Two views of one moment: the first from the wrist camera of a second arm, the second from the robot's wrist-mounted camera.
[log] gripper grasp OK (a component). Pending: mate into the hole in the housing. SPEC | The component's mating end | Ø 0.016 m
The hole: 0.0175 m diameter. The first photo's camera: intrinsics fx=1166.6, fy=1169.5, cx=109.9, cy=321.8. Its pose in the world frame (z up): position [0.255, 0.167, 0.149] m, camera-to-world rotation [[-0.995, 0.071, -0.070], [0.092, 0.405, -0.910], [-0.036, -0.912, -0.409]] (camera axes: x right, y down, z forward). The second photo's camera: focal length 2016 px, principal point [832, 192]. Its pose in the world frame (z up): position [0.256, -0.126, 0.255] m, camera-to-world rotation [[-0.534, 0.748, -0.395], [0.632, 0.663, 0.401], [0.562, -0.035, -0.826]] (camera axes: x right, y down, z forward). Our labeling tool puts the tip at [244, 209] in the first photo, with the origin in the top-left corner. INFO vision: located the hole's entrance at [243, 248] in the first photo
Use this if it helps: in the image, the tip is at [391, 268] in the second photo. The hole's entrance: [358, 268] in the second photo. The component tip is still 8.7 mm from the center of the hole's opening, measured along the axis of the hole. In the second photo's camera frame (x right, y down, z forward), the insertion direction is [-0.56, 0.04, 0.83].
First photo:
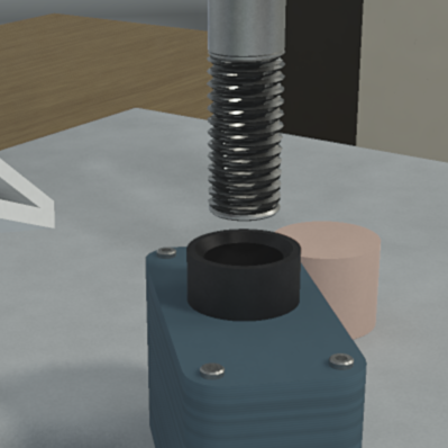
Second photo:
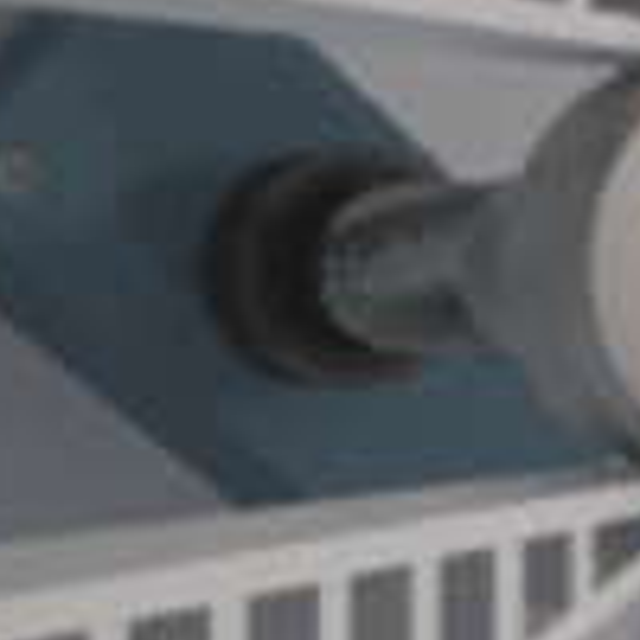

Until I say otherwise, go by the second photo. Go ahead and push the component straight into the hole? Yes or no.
Yes. It's lined up and straight, so guide it straight in.
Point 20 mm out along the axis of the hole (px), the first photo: [244, 159]
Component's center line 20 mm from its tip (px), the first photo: [245, 118]
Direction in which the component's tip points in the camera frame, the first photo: [0.04, 0.91, 0.41]
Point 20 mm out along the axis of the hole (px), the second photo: [437, 267]
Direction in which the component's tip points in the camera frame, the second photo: [-0.56, 0.04, 0.83]
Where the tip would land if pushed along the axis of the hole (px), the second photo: [358, 268]
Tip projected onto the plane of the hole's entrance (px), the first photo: [243, 248]
